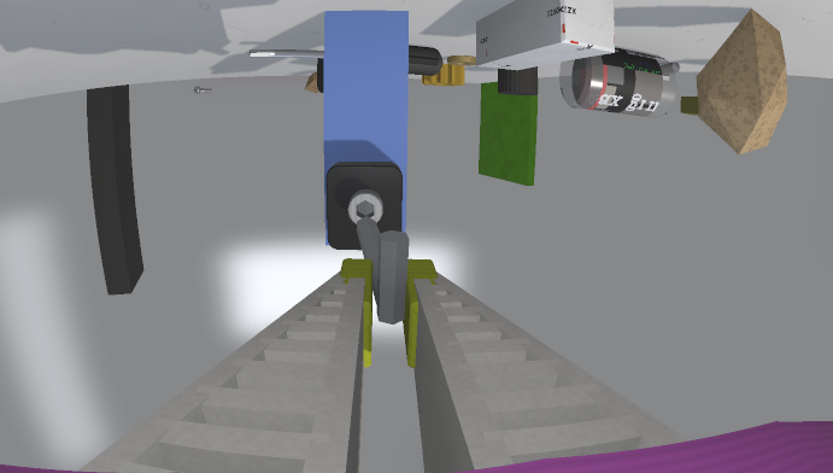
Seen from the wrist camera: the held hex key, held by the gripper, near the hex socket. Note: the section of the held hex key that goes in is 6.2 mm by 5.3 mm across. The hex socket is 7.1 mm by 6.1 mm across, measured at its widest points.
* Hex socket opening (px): (365, 210)
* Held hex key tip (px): (365, 225)
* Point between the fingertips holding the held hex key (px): (387, 286)
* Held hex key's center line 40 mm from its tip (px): (388, 296)
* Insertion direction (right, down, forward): [-0.02, -0.26, 0.97]
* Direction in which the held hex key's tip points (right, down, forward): [-0.16, -0.39, 0.91]
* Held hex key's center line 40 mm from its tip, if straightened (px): (360, 271)
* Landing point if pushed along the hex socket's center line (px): (367, 210)
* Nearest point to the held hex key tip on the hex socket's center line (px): (363, 225)

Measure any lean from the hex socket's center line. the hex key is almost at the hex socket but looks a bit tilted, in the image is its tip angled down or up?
its tip is angled up.

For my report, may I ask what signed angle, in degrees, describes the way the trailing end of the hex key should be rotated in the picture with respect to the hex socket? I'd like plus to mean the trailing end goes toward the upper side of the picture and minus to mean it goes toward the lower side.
+8°

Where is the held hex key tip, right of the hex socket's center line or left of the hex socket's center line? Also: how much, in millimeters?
Right, 0.7 mm

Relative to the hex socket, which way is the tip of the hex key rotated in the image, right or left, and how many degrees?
Left, 8 degrees

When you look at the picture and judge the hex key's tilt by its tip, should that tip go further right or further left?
The tip should go further right.
